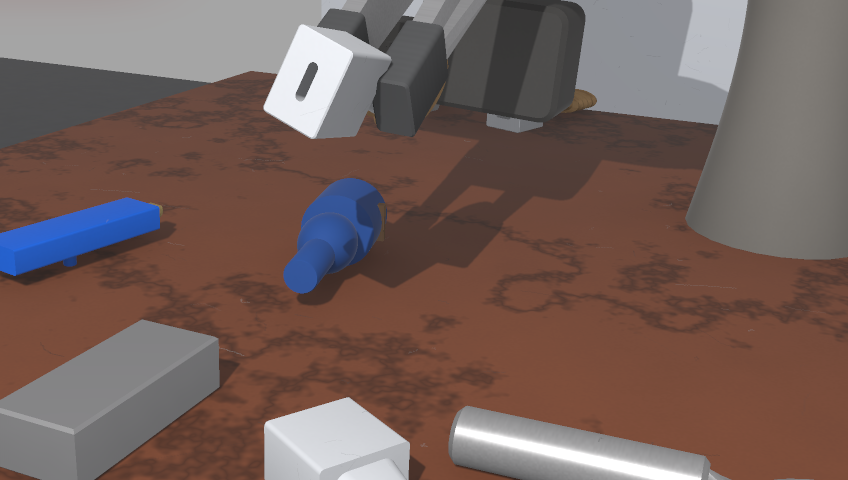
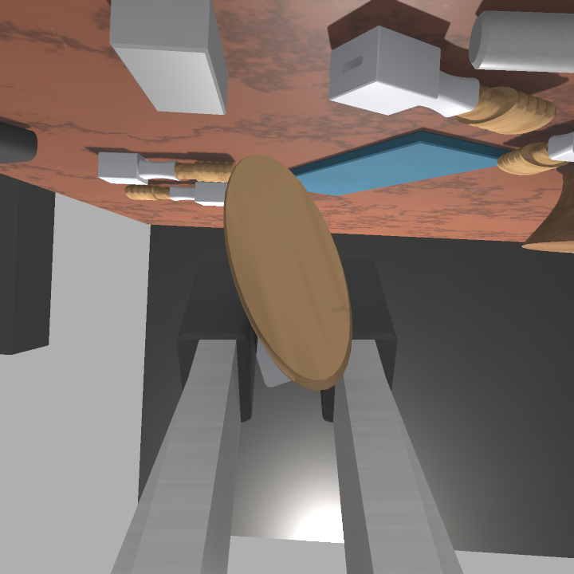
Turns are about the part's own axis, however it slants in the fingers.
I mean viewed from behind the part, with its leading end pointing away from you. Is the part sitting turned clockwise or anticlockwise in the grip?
anticlockwise
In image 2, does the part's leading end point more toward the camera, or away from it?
away
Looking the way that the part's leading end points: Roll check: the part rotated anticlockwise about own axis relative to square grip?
yes
